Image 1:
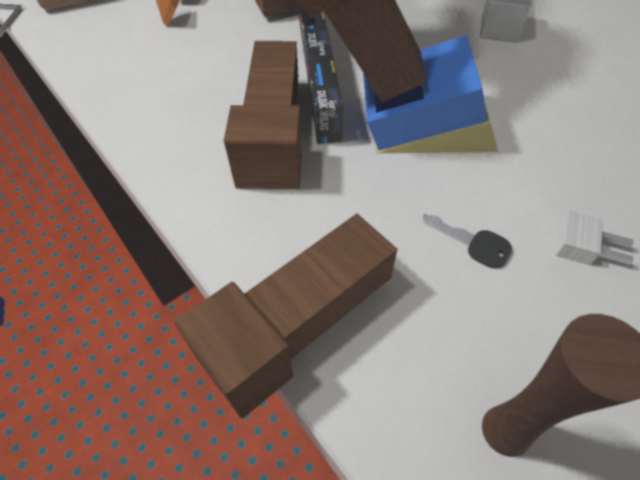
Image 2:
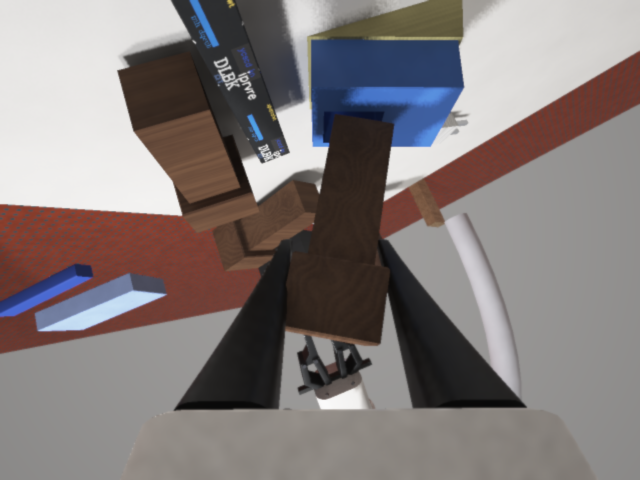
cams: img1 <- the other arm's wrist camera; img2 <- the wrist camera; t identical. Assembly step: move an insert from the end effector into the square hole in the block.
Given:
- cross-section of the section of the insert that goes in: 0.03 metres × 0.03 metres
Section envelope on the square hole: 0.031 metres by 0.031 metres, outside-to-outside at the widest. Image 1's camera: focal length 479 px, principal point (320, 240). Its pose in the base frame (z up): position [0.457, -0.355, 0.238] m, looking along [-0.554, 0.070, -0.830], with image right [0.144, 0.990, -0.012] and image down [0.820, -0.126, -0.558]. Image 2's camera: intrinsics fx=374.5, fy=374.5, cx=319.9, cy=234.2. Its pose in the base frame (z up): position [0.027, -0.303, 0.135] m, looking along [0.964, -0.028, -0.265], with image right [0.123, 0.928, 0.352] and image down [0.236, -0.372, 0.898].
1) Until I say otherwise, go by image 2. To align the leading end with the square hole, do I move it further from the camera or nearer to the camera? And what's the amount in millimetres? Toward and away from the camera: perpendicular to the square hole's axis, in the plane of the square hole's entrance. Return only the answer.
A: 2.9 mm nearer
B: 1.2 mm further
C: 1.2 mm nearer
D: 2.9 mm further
D
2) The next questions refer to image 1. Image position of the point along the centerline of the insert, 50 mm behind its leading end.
(366, 13)
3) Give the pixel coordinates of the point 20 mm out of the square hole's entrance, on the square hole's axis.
(389, 65)
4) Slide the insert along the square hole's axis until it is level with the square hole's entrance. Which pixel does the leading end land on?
(403, 84)
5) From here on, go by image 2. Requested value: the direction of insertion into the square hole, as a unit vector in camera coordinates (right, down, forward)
[0.00, -0.96, 0.29]
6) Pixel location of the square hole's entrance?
(351, 128)
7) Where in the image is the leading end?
(361, 134)
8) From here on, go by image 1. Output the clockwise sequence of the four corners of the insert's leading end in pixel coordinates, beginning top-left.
(378, 72), (421, 51), (426, 82), (381, 102)
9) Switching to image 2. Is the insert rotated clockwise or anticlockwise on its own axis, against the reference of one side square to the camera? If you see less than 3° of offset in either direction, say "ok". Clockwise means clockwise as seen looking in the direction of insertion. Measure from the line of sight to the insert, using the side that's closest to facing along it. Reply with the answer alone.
ok
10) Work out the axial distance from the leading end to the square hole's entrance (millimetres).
6.2 mm
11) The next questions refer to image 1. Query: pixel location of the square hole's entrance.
(397, 90)
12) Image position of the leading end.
(401, 76)
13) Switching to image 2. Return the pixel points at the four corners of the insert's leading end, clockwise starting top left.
(334, 113), (394, 123), (383, 153), (332, 144)
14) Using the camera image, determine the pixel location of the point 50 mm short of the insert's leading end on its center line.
(346, 222)
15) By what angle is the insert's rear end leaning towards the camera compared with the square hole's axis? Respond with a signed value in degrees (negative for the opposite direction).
1.2
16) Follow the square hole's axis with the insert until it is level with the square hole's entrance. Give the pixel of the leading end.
(360, 124)
